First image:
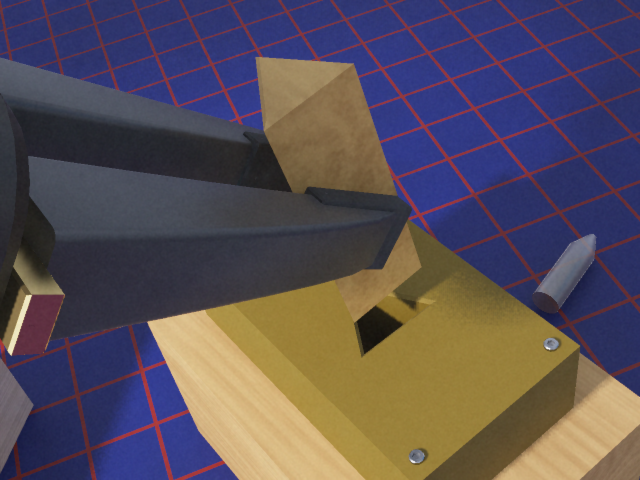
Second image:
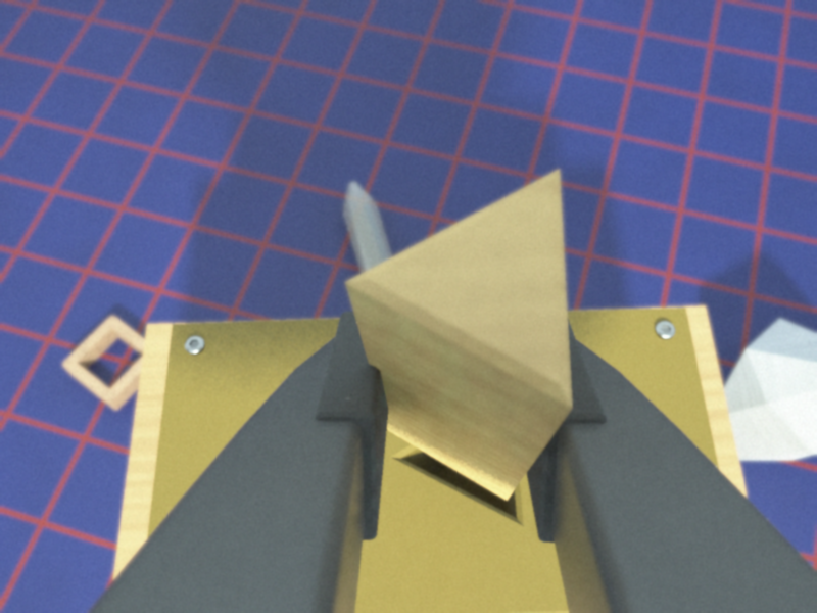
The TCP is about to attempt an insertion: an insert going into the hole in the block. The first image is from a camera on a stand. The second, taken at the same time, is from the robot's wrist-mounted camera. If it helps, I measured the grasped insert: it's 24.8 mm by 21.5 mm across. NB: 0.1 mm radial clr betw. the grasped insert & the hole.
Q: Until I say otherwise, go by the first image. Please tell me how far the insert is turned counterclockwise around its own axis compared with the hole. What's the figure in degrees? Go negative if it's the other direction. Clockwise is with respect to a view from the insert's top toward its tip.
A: -2
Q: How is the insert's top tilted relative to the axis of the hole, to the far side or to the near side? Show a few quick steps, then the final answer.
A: If it were straight, the insert would be seen about 40° from end-on
It's seen about 37° from end-on
Its top leans 40 - 37 = 3° to the near side, so its tip points to the far side
Answer: near side
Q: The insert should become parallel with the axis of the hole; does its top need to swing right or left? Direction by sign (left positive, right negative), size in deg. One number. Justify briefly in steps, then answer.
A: Tip at (373, 282)
50 mm back along its center line: (325, 167)
If it were straight, that would be at (352, 151)
The difference has a component of 28.8 px left
At about 4.14 px/mm, that's 28.8 / 4.14 = 7.0 mm
Its top leans asin(7.0 / 50) = 8° that way, so its tip points right
Answer: -8
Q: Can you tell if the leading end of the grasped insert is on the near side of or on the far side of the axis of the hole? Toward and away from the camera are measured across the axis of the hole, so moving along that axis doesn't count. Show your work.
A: The first image: tip at (373, 282), hole at (380, 312)
The second image: tip at (465, 432), hole at (474, 454)
Let g be the gap along the axis, d the offset away from the first image's camera, and s the offset to the right in the first image
s ≈ -0.7 mm
In the first image it looks 8.7 mm out along the axis: 0.62 g + 0.79 d = 8.7
In the second image it looks -2.3 mm across the axis (right is positive): -0.93 d + 0.36 s = -2.3
Solving: g = 11.2 mm, d = 2.2 mm
Answer: far side
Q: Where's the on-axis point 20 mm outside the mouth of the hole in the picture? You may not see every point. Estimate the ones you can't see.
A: (373, 267)
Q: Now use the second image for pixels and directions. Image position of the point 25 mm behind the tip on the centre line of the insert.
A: (471, 402)
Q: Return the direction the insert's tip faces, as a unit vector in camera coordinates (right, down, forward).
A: [0.03, 0.33, 0.94]
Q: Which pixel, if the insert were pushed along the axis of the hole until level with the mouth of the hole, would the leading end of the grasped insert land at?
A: (463, 451)
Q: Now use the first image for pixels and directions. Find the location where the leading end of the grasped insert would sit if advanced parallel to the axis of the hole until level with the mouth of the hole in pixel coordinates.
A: (377, 307)
